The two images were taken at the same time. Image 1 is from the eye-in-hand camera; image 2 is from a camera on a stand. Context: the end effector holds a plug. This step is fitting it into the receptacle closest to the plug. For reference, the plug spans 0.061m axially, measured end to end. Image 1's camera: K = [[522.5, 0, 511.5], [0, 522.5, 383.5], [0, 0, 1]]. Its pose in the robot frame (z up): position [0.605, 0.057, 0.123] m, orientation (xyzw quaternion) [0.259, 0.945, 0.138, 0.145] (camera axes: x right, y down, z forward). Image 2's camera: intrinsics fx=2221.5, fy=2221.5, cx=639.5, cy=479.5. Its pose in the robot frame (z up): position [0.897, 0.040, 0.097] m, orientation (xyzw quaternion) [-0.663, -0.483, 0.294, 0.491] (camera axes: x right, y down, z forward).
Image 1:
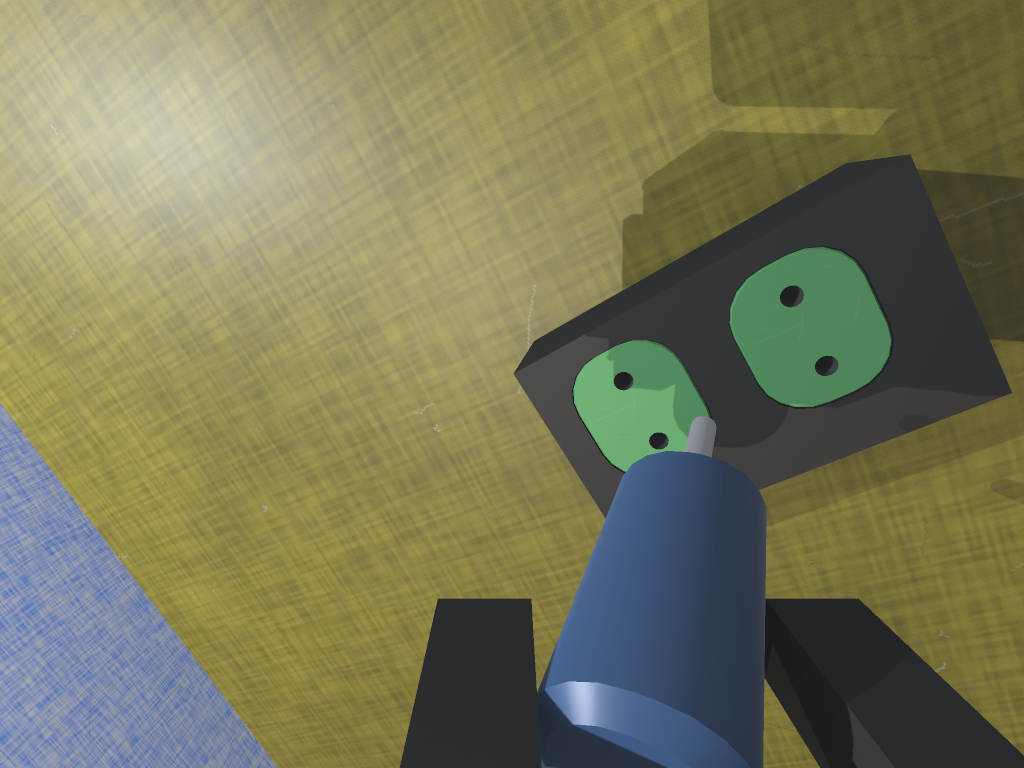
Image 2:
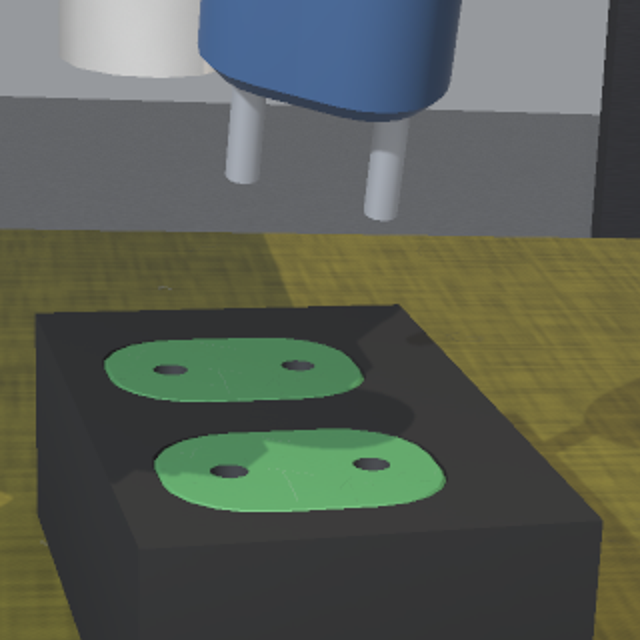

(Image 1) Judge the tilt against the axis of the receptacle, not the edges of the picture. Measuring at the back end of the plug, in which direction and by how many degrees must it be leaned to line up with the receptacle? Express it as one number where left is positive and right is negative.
-14°
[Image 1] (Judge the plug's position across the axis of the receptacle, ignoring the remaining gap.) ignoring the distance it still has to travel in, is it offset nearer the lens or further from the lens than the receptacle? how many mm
nearer the lens, 0.9 mm
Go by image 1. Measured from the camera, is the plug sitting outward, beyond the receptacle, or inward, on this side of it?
Inward
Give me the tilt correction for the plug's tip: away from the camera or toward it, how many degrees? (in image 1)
Away from the camera, 5°
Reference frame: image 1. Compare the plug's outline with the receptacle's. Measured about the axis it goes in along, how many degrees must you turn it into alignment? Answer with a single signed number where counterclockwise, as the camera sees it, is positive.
+32 degrees
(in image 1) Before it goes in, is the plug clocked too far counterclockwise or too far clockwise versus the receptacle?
clockwise
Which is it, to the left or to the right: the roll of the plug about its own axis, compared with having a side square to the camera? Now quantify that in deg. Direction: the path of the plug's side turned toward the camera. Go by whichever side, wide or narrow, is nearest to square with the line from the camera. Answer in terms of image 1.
3° left
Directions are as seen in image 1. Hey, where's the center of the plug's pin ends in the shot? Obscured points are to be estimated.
[698, 466]
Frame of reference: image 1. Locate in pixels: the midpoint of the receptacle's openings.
[641, 411]
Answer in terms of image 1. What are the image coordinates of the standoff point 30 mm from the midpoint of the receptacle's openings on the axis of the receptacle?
[645, 467]
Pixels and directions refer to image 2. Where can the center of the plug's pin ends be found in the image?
[310, 197]
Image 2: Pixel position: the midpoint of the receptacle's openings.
[301, 467]
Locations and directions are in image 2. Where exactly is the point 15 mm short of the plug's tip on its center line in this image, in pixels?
[321, 92]
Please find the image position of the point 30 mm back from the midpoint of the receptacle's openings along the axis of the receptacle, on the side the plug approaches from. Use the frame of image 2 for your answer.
[308, 246]
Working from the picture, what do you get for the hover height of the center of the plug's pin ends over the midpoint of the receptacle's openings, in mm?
33.8
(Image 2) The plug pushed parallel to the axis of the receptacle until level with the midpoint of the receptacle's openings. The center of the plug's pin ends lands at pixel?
[302, 441]
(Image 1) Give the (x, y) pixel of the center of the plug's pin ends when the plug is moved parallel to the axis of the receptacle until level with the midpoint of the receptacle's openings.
[681, 402]
